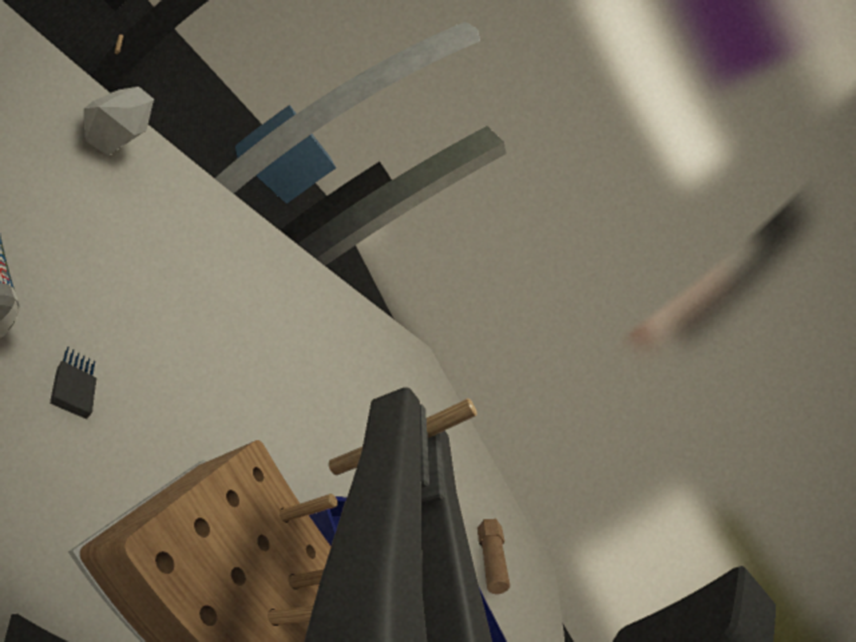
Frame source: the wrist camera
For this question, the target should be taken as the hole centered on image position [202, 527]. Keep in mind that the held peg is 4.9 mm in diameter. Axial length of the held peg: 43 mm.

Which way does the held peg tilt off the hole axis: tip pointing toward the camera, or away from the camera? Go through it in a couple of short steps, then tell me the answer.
If it were straight, the held peg would be seen about 62° from end-on
It's seen about 59° from end-on
Its tail end leans 62 - 59 = 3° toward the camera, so its tip points away from the camera
Answer: Away

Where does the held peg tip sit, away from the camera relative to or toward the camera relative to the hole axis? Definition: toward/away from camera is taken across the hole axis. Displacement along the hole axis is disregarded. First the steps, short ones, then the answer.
Tip at (333,467), hole at (202,527)
Gap along the axis ≈ 37.8 mm
Pushed straight in, it lands at (240,500)
Its miss has a component of 45.8 px away from the camera
Scale that way ≈ 2.26 px/mm
Offset = 45.8 / 2.26 = 20.3 mm
Answer: Away

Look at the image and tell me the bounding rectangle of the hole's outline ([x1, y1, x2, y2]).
[194, 517, 210, 537]

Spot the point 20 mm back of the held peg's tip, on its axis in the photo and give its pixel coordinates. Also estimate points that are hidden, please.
(394,442)

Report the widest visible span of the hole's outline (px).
21

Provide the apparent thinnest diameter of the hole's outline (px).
15

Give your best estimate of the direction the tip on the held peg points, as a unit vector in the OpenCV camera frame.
[-0.88, 0.46, 0.14]

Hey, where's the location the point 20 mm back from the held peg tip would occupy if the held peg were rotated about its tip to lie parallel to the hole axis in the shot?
(395,442)

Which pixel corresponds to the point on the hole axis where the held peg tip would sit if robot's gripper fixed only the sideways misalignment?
(301,498)
